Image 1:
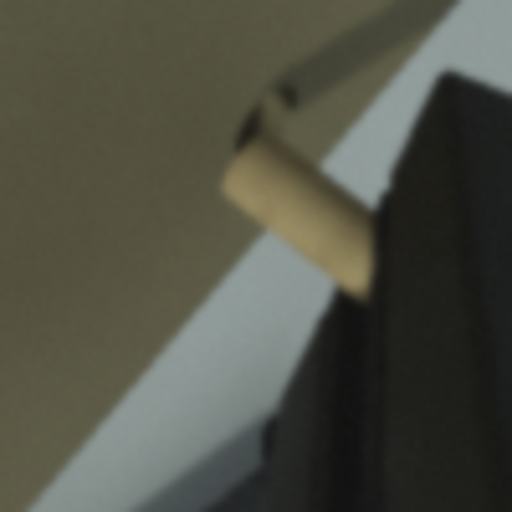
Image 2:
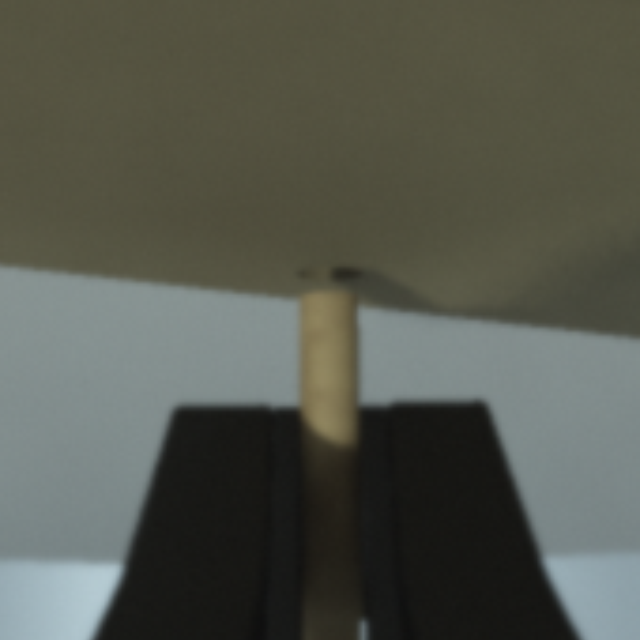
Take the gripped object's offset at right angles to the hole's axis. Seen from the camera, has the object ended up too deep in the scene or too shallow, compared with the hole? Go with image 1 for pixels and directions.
Too shallow
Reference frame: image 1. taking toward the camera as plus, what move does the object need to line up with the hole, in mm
-4 mm
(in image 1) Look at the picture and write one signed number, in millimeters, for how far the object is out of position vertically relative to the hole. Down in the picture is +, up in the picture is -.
+2 mm
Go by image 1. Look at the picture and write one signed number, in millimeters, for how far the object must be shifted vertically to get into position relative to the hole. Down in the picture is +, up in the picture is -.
-2 mm
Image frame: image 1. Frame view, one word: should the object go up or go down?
up
